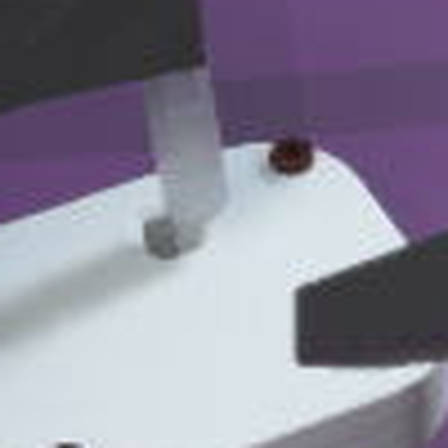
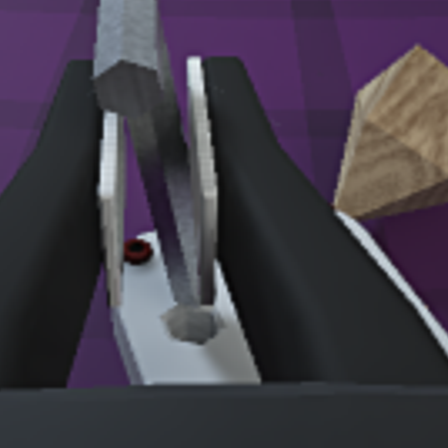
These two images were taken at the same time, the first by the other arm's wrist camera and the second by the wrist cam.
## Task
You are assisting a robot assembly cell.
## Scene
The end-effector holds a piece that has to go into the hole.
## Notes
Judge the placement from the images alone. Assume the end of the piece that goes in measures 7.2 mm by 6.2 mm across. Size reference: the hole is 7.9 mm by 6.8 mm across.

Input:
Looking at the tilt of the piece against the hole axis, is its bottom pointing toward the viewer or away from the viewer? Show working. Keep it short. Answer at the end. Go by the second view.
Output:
If it were straight, the piece would be seen about 45° from end-on
It's seen about 43° from end-on
Its top leans 45 - 43 = 2° toward the viewer, so its bottom points away from the viewer
So: Away
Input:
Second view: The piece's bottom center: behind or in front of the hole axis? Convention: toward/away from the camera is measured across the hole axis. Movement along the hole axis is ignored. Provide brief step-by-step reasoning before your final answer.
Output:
The second view: bottom at (195, 292), hole at (192, 322)
The first view: bottom at (198, 208), hole at (169, 230)
Let g be the gap along the axis, d the offset away from the second view's camera, and s the offset to the right in the second view
s ≈ 0.4 mm
In the second view it looks 4.5 mm out along the axis: 0.68 g + 0.73 d = 4.5
In the first view it looks 3.4 mm across the axis (right is positive): 1.0 d + 0.03 s = 3.4
Solving: g = 3.0 mm, d = 3.4 mm
So: Behind
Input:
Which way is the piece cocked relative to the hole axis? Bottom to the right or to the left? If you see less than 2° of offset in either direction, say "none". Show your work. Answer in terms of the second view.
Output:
Bottom at (195, 292)
30 mm back along its center line: (158, 133)
If it were straight, that would be at (196, 124)
The difference has a component of 37.8 px to the left
At about 8.09 px/mm, that's 37.8 / 8.09 = 4.7 mm
Its top leans asin(4.7 / 30) = 9° that way, so its bottom points to the right
So: Right
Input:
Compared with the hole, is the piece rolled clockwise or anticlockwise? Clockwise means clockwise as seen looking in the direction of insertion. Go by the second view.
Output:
Clockwise
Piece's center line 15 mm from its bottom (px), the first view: (177, 88)
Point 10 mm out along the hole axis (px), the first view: (161, 161)
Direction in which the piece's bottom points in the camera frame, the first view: [0.10, 0.72, 0.69]
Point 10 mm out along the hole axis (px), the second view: (192, 273)
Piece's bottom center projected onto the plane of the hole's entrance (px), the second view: (195, 306)
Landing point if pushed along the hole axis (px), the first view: (200, 229)
